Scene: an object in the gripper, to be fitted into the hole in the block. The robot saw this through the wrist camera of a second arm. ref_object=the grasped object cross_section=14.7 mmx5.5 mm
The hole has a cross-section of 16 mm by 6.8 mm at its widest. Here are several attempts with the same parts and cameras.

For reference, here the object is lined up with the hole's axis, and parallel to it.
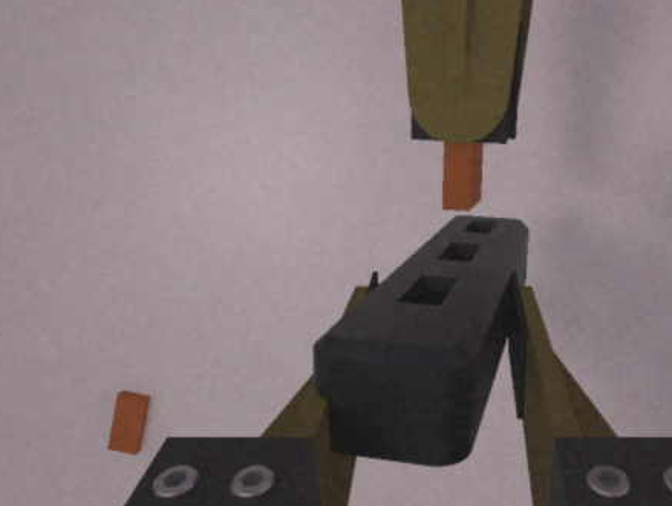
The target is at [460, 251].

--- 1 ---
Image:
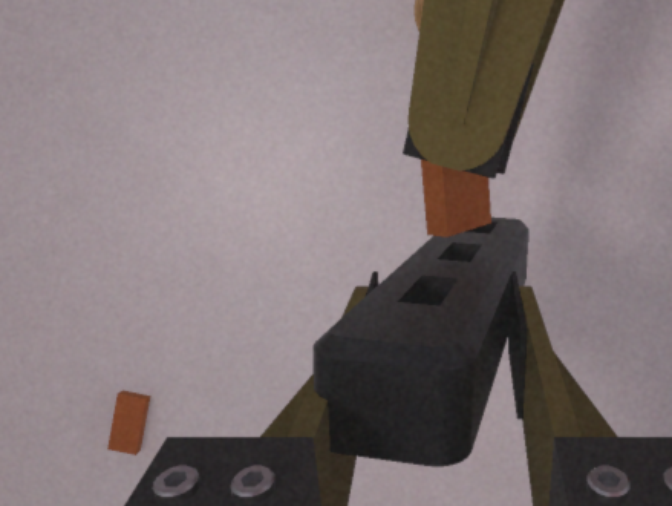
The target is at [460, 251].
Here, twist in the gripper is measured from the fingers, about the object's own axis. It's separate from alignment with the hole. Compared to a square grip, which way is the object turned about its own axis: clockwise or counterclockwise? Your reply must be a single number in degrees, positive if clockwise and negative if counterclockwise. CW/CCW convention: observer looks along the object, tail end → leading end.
29
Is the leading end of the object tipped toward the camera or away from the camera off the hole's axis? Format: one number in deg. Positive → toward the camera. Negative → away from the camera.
0
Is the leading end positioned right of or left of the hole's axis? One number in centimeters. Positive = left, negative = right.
0.0
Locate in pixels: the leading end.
[460, 228]

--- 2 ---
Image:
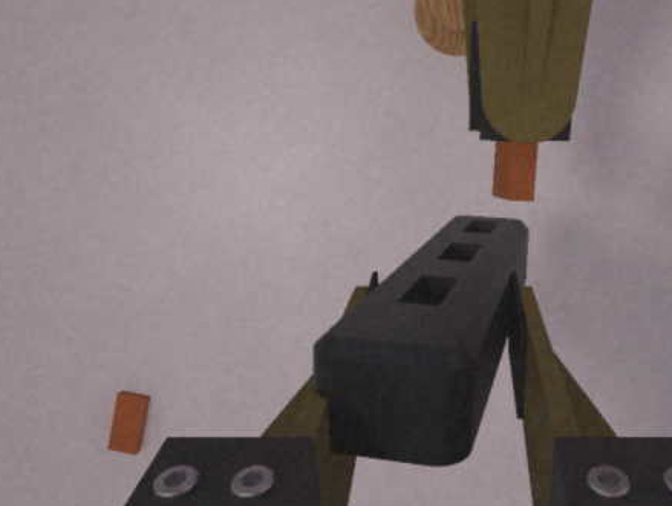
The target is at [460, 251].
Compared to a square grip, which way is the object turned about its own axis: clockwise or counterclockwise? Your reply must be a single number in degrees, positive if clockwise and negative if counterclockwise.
-3
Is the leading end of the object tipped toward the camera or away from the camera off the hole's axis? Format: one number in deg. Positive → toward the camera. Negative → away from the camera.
6
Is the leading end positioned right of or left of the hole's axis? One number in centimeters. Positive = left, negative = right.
-1.0
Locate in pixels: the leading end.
[511, 198]

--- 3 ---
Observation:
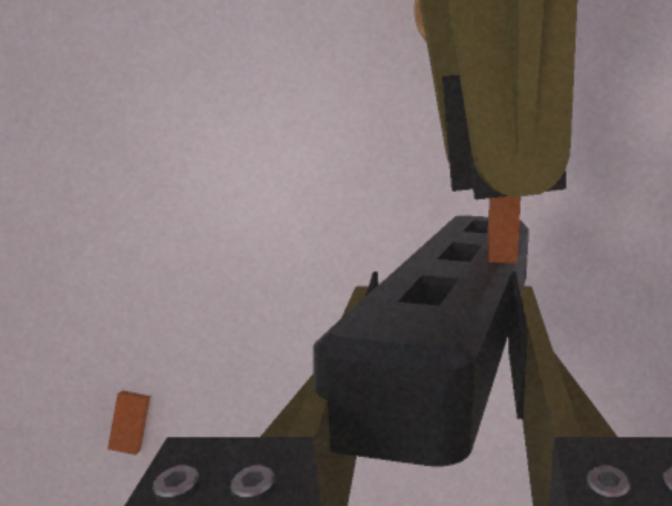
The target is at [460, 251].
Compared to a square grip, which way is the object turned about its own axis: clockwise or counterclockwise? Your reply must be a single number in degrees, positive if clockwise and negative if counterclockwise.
16
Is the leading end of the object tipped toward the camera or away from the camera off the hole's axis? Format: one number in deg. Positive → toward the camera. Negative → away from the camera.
0
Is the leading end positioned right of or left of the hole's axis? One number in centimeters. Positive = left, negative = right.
-0.9
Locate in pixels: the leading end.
[501, 254]

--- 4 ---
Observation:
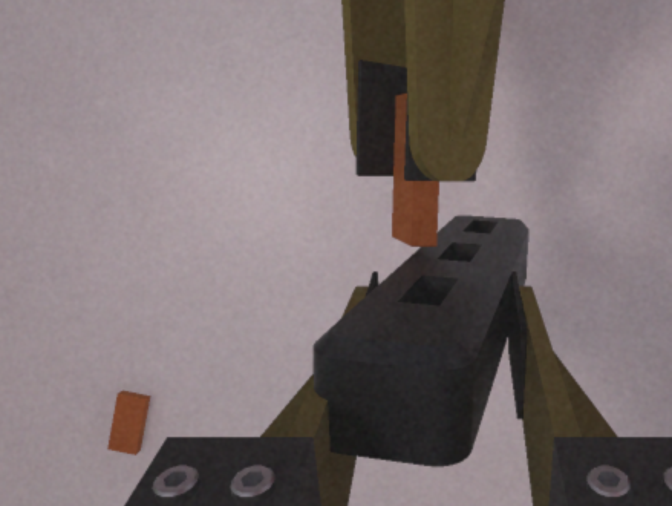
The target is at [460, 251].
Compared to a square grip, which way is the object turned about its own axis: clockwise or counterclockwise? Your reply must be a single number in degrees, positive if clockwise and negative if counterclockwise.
22
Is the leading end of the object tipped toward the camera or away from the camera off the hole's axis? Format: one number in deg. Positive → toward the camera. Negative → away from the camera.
5
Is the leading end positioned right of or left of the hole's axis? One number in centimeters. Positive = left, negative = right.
1.0
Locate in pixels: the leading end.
[413, 241]

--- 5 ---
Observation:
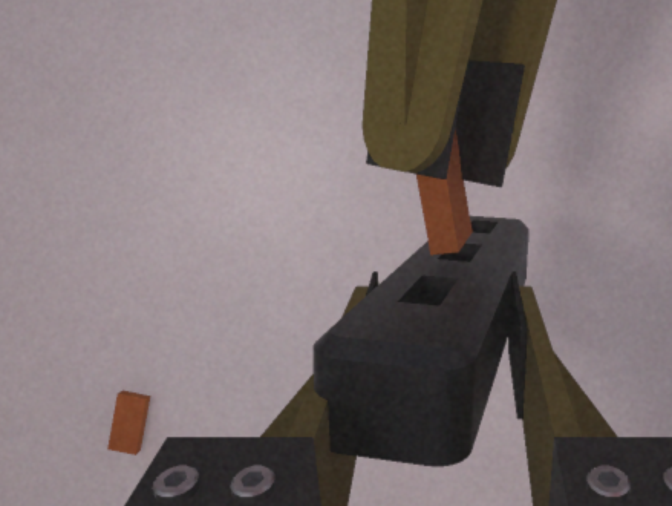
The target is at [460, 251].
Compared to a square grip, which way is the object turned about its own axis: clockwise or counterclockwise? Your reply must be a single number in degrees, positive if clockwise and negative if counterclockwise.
-23
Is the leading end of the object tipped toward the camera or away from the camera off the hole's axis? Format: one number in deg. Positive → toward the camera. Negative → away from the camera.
-1
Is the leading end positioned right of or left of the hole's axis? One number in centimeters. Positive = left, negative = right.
0.2
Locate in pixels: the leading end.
[452, 243]

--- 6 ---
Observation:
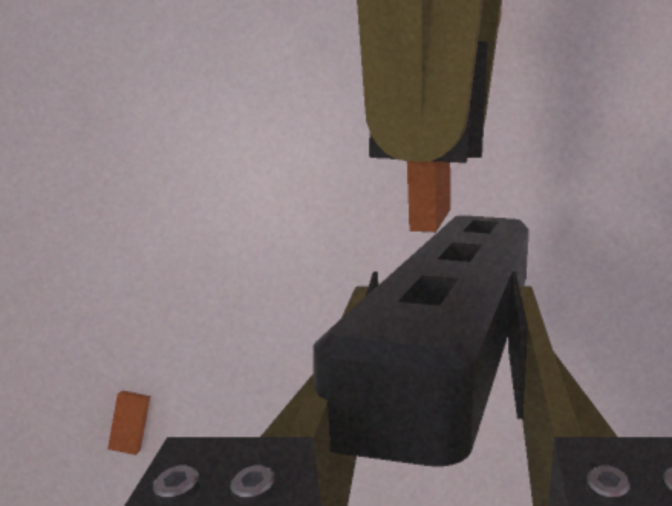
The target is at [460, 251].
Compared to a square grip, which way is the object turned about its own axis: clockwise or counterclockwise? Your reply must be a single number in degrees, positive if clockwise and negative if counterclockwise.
0
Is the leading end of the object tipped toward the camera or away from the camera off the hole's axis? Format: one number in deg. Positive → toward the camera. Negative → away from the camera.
-8
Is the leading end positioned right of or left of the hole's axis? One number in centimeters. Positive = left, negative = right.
0.6
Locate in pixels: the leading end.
[431, 220]

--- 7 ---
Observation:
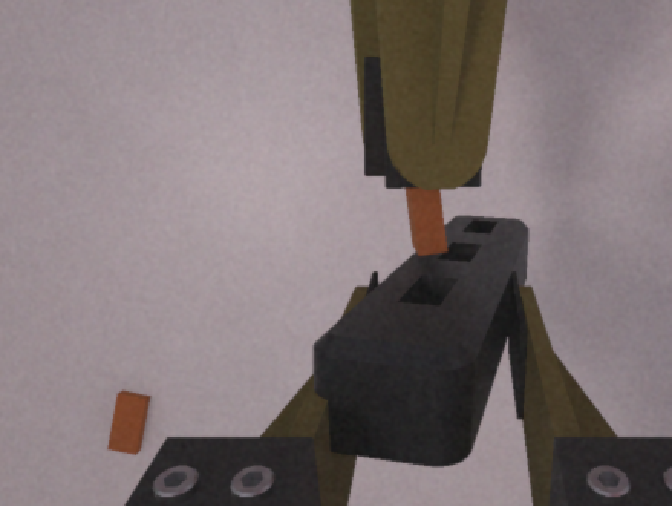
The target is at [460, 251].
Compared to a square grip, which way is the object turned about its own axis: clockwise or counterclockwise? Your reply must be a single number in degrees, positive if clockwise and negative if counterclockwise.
11
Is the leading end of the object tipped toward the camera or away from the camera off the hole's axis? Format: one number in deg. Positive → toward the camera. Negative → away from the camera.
5
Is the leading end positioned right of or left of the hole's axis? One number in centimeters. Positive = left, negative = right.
0.6
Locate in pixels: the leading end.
[429, 248]
